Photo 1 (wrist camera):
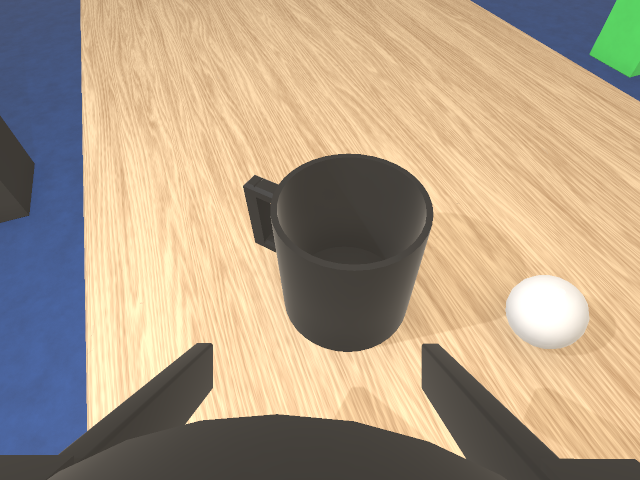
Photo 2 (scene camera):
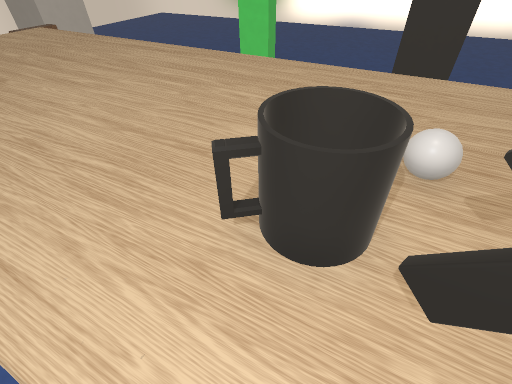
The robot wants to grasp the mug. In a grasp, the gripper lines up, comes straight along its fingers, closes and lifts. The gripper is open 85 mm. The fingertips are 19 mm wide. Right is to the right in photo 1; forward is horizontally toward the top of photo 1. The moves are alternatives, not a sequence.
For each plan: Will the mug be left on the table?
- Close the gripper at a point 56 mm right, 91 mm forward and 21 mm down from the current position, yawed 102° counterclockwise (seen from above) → Yes.
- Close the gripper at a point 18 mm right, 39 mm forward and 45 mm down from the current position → Yes.
